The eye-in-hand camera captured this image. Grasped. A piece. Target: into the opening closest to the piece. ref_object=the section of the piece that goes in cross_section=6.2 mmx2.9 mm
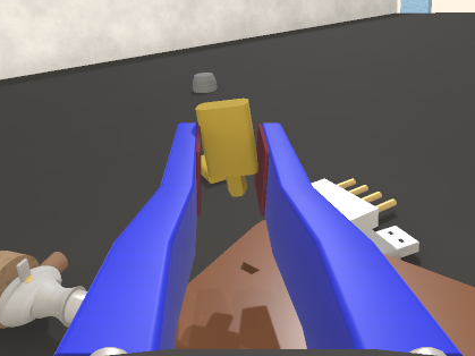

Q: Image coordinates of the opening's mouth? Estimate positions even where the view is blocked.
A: (248, 268)
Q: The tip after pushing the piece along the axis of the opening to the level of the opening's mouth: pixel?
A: (242, 262)
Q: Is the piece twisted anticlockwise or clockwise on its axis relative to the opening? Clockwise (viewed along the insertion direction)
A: Anticlockwise
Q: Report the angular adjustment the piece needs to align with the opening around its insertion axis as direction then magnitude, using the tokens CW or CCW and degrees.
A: CW 30
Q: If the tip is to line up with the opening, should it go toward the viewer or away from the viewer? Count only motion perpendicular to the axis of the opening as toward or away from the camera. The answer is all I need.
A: Toward
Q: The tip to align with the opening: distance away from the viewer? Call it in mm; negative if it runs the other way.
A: -3
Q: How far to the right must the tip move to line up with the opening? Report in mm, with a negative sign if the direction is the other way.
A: 2
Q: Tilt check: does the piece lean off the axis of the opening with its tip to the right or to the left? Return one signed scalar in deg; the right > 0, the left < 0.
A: 5
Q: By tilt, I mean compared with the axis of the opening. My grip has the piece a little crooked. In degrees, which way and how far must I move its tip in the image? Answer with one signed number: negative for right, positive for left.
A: 5°
